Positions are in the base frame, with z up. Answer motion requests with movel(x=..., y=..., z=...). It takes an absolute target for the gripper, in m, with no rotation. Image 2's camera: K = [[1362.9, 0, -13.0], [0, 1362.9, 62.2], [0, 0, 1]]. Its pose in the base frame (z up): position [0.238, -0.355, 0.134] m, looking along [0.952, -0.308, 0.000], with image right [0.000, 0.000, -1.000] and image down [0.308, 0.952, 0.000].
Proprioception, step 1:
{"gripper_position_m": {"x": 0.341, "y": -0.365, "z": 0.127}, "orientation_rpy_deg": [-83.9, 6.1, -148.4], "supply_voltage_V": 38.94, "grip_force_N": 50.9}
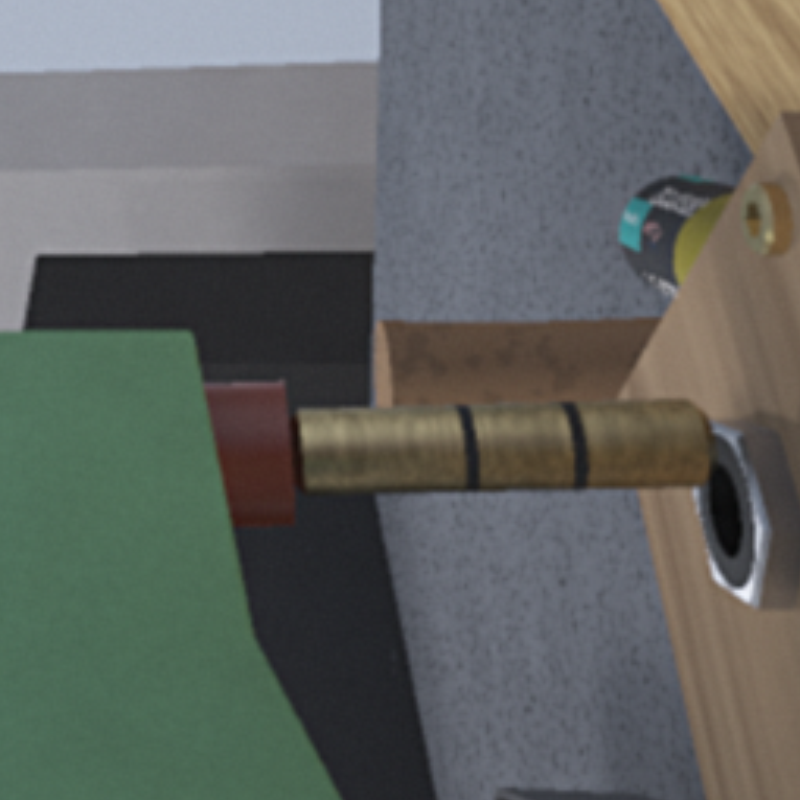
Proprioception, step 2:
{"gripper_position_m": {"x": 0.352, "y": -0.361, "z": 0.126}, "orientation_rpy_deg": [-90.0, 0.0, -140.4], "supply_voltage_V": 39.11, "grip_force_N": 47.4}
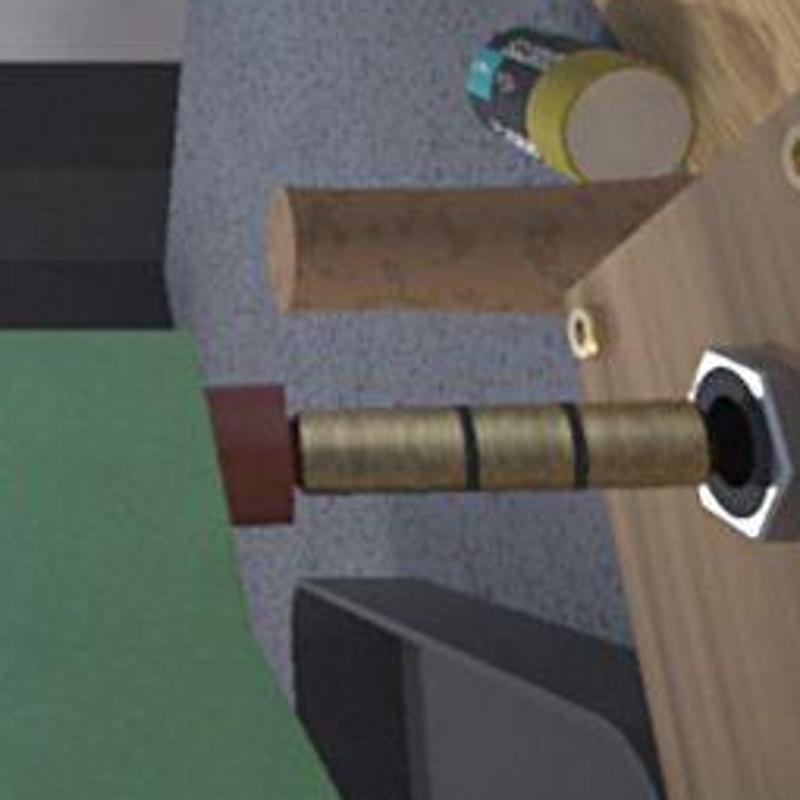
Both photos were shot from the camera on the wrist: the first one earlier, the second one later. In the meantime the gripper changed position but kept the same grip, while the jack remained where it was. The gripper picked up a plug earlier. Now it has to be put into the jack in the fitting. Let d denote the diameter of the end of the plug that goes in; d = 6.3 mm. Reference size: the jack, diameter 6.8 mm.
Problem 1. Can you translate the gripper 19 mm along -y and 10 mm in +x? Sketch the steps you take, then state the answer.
Now at {"x": 0.352, "y": -0.361, "z": 0.126}
Move by {"x": 0.010, "y": -0.019, "z": 0.000}
x: 0.352 + 0.010 = 0.362
y: -0.361 - 0.019 = -0.380
z: 0.126 + 0.000 = 0.126
So: movel(x=0.362, y=-0.380, z=0.126)
